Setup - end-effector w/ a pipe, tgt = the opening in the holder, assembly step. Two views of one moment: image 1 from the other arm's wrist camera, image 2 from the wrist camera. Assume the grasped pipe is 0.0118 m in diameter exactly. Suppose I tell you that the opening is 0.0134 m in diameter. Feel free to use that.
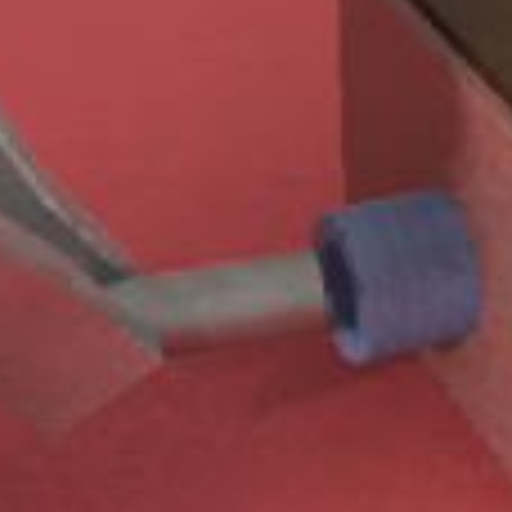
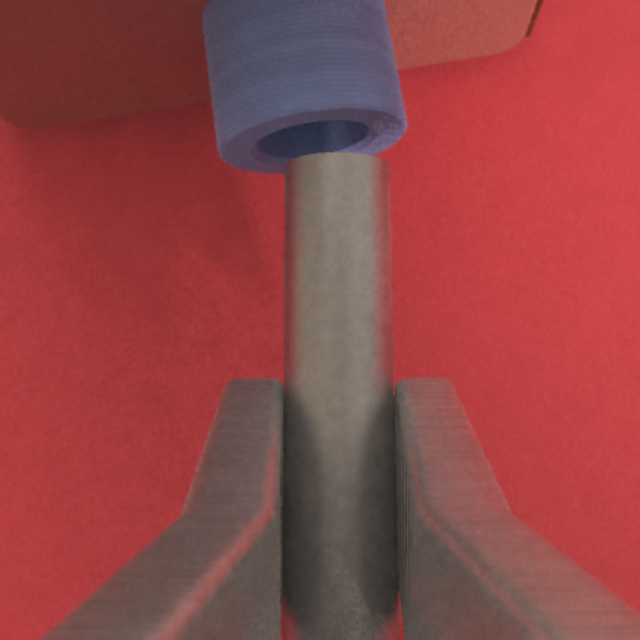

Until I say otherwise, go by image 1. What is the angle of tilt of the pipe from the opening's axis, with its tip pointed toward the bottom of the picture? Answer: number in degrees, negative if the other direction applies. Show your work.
Tip at (317, 288)
20 mm back along its center line: (175, 313)
If it were straight, that would be at (180, 321)
The difference has a component of 8.4 px toward the top of the picture
At about 7.2 px/mm, that's 8.4 / 7.2 = 1.2 mm
Its back end leans asin(1.2 / 20) = 3° that way, so its tip points toward the bottom of the picture
Answer: 3

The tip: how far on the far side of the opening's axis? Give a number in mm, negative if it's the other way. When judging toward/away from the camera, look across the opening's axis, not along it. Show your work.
Image 1: tip at (317, 288), opening at (338, 288)
Image 2: tip at (337, 166), opening at (313, 144)
Let g be the gap along the axis, d the offset away from image 1's camera, and s the offset downward in image 1
s ≈ -0.6 mm
In image 1 it looks 2.8 mm out along the axis: 0.96 g + 0.29 d = 2.8
In image 2 it looks 2.2 mm across the axis (right is positive): -0.81 d + 0.59 s = 2.2
Solving: g = 3.9 mm, d = -3.2 mm
Answer: -3.2

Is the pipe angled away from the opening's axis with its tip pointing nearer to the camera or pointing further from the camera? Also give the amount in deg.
8 degrees nearer
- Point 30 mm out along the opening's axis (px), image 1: (133, 336)
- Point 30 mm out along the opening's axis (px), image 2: (354, 405)
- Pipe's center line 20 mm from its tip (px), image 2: (338, 345)
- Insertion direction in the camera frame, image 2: [-0.15, -0.95, 0.28]
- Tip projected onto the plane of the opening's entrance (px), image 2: (332, 134)
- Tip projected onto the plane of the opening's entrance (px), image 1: (343, 282)
